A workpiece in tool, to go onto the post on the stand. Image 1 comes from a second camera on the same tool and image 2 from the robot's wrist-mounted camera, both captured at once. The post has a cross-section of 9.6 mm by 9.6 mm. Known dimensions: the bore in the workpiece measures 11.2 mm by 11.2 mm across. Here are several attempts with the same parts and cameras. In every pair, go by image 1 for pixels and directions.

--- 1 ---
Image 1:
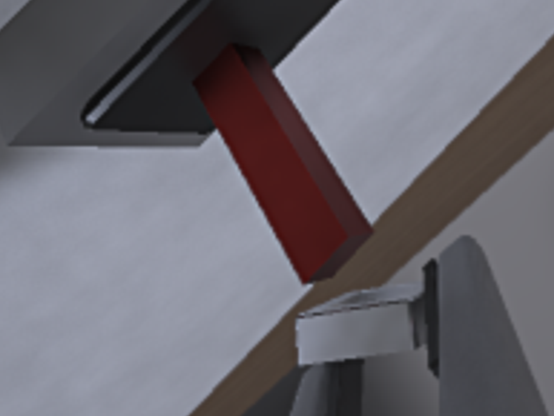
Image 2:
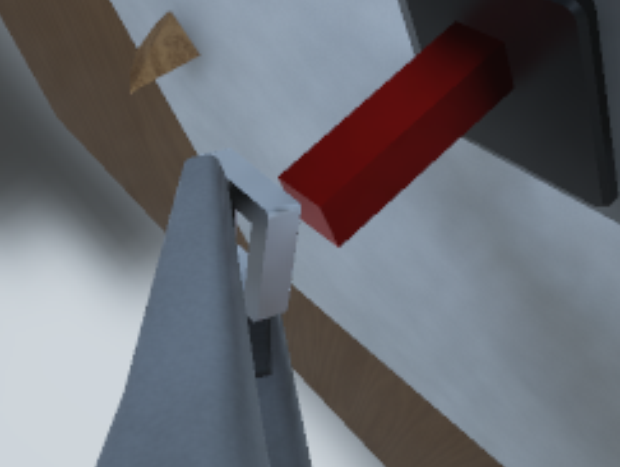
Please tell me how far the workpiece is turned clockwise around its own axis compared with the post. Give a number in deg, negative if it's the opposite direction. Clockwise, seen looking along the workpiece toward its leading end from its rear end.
0

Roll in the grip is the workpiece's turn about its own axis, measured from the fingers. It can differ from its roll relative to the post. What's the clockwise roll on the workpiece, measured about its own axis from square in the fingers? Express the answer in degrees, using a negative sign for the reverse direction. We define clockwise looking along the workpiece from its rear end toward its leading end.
0

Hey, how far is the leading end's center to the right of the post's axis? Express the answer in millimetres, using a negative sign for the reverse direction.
1.6

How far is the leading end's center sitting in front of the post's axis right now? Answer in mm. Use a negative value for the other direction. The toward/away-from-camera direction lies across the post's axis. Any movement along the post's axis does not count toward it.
-3.7

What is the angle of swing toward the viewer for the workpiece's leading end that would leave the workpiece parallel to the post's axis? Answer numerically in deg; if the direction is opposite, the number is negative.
-16

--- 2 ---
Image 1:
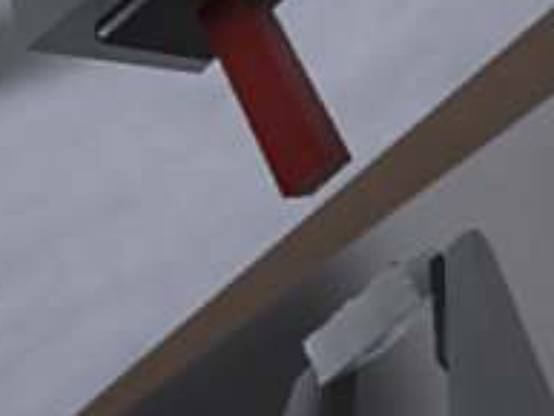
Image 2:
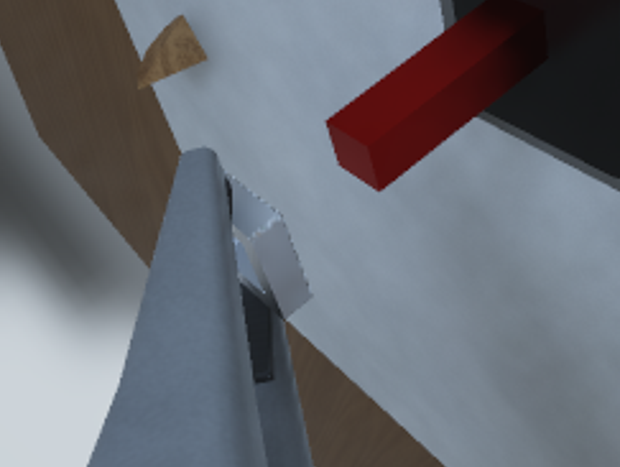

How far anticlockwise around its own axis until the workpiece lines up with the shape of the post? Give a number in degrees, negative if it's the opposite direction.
0

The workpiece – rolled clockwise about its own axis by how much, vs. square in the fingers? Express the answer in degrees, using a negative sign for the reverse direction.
0

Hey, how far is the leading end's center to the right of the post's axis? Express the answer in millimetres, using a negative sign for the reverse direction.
0.0

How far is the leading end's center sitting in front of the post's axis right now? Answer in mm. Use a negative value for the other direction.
0.0

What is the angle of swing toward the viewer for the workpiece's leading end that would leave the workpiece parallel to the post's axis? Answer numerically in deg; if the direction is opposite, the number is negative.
0

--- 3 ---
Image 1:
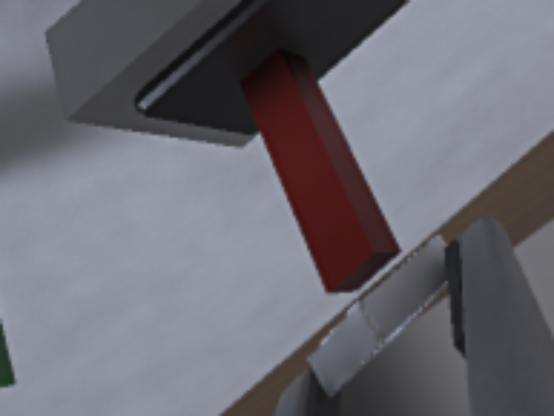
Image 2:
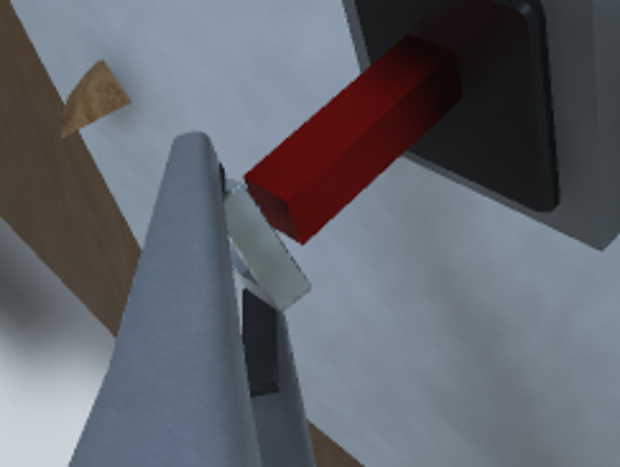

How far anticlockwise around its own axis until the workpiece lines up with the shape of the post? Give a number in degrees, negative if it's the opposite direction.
-32

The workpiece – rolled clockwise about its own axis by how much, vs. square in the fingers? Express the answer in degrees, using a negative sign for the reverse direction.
-31

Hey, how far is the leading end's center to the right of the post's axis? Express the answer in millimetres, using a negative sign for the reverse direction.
-0.1

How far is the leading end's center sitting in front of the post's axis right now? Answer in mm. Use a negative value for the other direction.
0.7

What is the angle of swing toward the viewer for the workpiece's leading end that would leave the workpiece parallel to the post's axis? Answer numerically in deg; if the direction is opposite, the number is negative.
-8

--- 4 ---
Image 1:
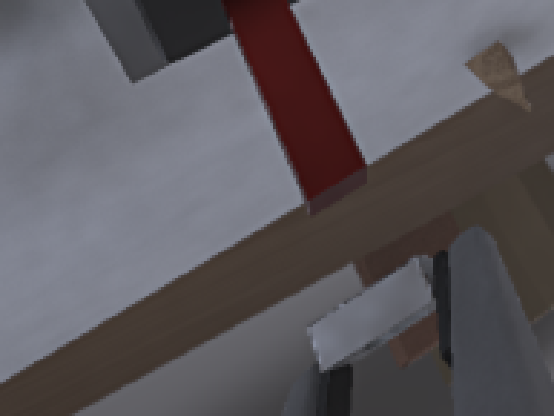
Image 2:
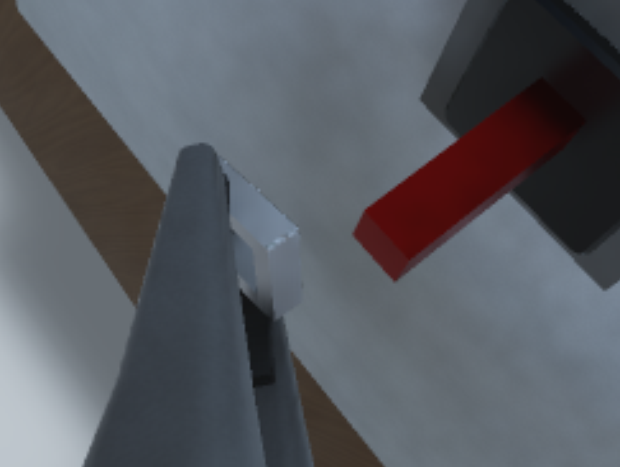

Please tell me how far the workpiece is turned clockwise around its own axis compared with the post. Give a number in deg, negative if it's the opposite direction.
-17

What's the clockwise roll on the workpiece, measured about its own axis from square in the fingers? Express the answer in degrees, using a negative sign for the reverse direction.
12

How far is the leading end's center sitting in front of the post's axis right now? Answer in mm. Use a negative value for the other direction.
-12.8

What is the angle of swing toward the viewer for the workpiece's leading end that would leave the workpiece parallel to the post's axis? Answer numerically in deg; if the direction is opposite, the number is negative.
-1

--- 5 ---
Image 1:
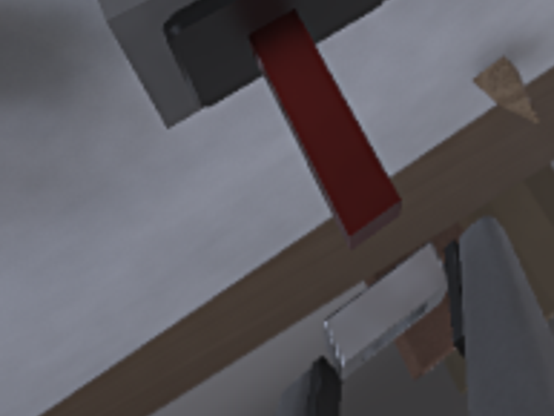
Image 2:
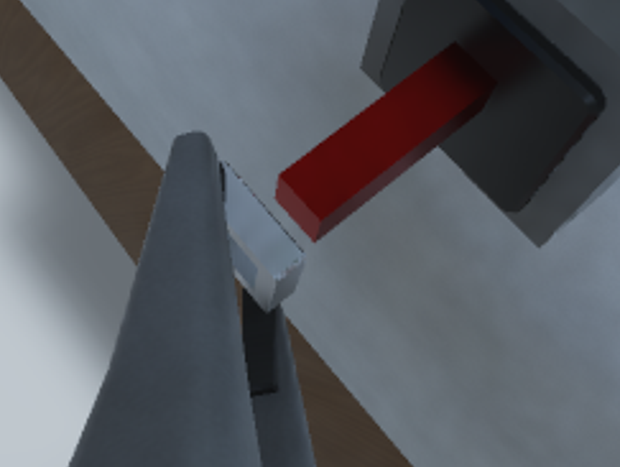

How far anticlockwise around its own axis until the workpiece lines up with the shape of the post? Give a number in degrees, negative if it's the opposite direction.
2

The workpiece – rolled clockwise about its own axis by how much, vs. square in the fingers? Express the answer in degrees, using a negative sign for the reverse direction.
31

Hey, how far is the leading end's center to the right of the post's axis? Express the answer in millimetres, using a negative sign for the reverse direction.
-4.4

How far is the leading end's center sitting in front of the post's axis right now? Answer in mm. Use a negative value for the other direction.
0.3

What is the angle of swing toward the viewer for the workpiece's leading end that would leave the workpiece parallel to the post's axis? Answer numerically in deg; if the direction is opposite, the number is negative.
-1
